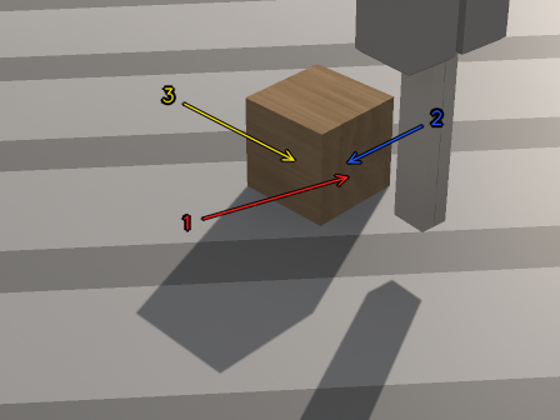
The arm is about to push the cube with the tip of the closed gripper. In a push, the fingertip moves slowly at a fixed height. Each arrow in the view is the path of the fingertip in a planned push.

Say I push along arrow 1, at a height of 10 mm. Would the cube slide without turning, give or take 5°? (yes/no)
no
